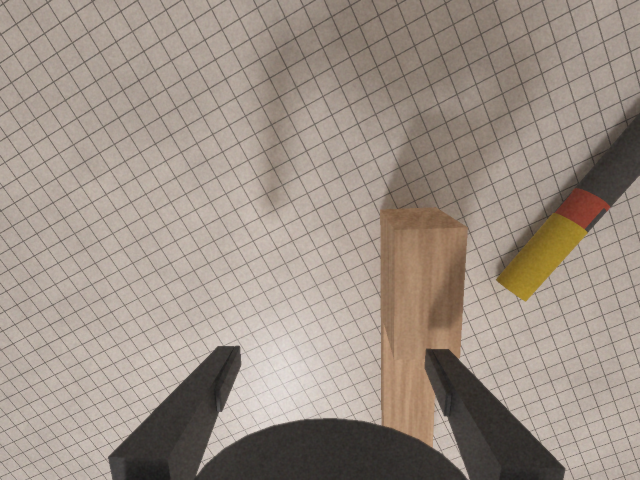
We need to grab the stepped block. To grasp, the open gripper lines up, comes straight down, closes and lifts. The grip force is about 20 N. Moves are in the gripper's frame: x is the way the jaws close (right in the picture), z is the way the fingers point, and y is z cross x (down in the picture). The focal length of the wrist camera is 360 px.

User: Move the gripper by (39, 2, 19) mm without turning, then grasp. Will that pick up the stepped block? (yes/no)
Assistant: yes

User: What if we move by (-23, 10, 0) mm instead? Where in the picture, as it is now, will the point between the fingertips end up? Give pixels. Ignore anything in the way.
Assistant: (273, 377)

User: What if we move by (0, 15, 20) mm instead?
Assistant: (332, 359)

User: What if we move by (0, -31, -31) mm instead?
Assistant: (332, 320)

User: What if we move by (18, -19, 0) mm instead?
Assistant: (383, 309)

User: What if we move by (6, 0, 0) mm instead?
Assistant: (347, 356)

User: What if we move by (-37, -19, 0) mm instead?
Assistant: (231, 309)

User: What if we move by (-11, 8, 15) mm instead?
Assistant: (305, 351)

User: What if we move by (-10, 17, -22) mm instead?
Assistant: (302, 437)
